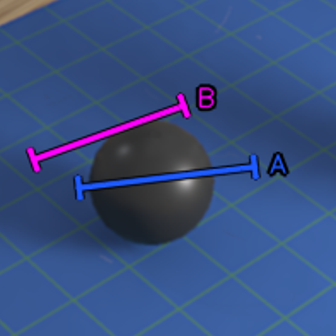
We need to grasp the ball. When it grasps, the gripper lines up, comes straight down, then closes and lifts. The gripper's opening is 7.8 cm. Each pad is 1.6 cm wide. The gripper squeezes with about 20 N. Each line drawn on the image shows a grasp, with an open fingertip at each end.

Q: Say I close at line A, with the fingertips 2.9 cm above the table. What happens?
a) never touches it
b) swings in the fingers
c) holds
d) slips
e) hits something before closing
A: c
